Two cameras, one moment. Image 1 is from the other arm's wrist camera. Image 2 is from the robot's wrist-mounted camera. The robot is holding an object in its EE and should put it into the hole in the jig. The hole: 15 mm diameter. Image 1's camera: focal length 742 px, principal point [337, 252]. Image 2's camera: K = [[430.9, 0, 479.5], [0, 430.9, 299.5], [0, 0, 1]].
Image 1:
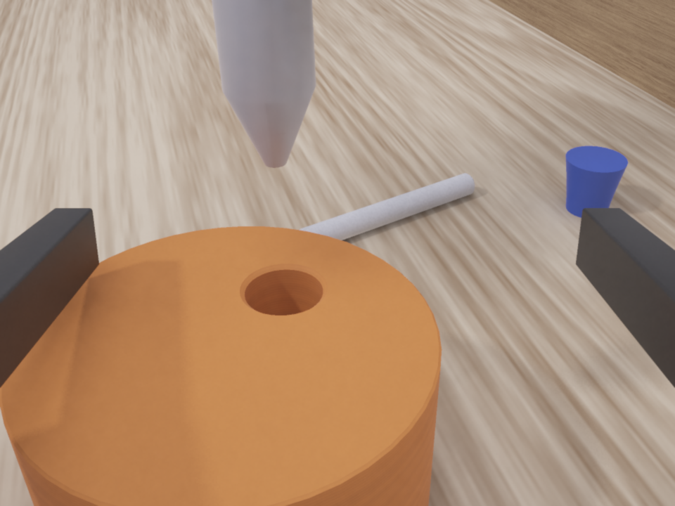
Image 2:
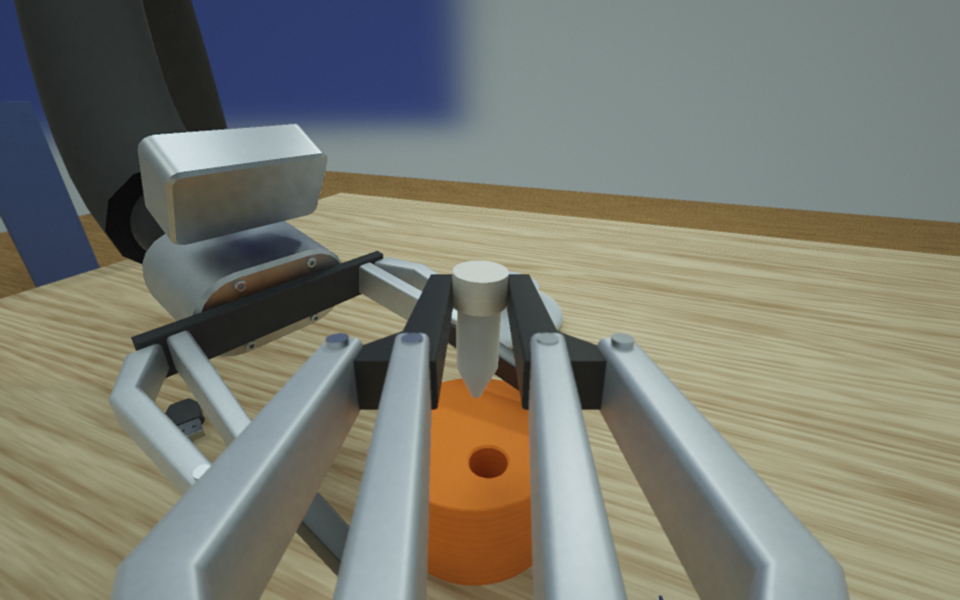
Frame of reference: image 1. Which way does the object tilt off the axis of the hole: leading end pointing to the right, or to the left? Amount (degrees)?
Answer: 1 deg right
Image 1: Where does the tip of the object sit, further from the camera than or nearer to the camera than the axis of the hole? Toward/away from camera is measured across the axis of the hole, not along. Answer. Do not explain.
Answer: nearer
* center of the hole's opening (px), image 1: [283, 288]
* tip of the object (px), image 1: [275, 163]
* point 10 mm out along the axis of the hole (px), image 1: [280, 244]
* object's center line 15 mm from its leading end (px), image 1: [268, 72]
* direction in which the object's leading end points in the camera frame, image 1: [0.03, 0.85, 0.53]
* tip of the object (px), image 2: [475, 394]
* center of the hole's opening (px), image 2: [488, 460]
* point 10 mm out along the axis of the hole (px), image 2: [488, 441]
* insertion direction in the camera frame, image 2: [0.00, 0.90, 0.44]
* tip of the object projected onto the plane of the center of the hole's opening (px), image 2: [476, 454]
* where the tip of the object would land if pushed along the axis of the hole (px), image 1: [284, 305]
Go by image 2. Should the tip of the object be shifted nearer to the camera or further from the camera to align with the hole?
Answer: nearer
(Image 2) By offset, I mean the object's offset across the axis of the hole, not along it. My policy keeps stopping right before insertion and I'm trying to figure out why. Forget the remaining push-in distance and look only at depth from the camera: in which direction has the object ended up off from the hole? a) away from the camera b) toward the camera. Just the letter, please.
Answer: a
